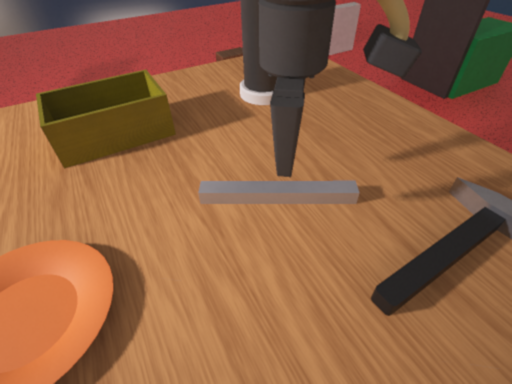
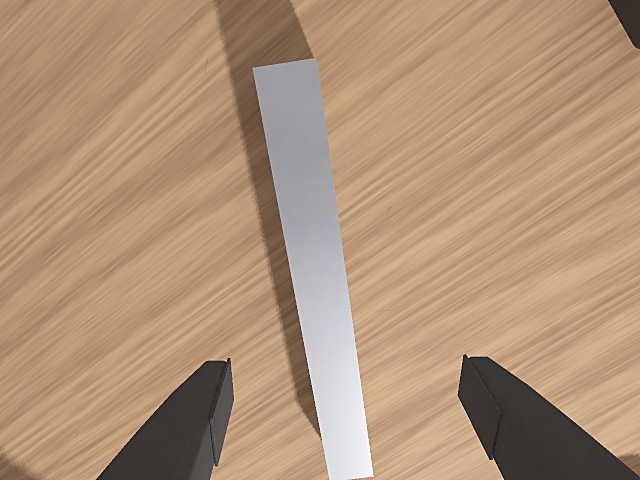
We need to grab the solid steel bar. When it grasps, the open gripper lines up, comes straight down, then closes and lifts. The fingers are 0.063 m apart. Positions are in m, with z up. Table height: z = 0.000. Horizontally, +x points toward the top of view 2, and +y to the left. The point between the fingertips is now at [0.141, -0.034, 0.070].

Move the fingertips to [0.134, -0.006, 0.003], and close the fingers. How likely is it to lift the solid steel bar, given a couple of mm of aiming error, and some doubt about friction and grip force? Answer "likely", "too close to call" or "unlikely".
unlikely

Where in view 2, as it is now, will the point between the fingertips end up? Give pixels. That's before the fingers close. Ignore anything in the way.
[270, 291]

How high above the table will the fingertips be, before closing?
0.003 m
